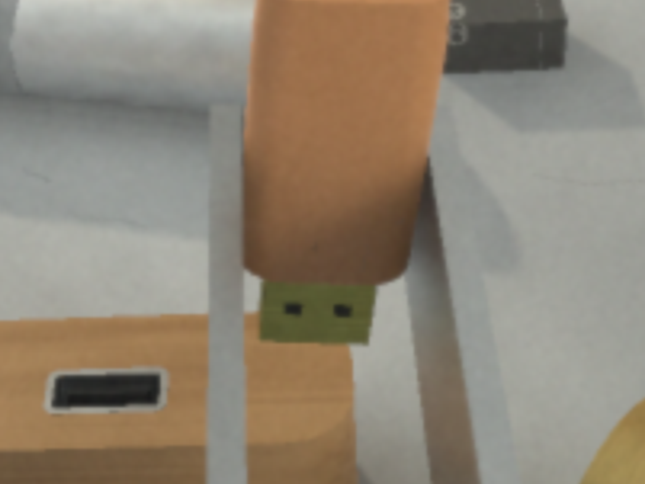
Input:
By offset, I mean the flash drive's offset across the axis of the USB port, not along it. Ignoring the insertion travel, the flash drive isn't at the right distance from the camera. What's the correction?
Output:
Move it farther from the camera.
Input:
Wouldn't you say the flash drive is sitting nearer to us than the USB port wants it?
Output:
Yes
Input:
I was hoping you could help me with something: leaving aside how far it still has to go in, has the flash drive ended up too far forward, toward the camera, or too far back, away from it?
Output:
forward
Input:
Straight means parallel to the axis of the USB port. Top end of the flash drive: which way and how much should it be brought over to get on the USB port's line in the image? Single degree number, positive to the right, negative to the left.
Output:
-6°
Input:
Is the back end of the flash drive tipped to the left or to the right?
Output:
right
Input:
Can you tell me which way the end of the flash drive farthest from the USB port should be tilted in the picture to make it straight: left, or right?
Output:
Left
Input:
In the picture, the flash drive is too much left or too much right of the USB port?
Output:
Too much right
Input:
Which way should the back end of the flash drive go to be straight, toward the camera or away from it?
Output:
Away from the camera, by 5°.
